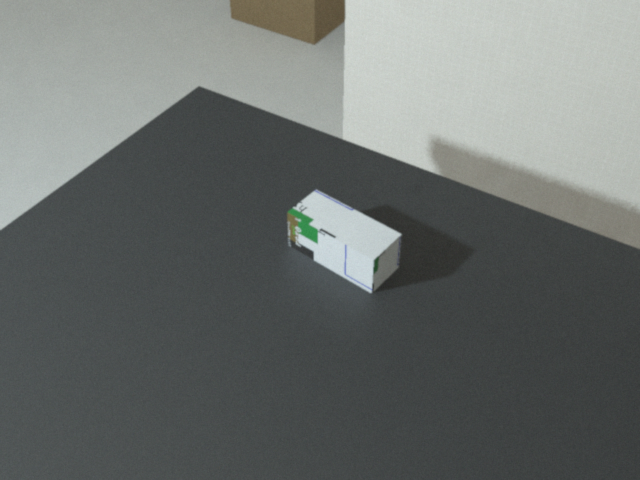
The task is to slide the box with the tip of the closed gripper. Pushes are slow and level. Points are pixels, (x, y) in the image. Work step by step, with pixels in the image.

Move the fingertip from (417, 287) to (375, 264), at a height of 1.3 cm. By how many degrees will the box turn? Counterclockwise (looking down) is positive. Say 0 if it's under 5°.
Center of mass: (343, 240)
The line of the push goes through the center of mass.
That leaves almost no lever to turn it.
Answer: 0
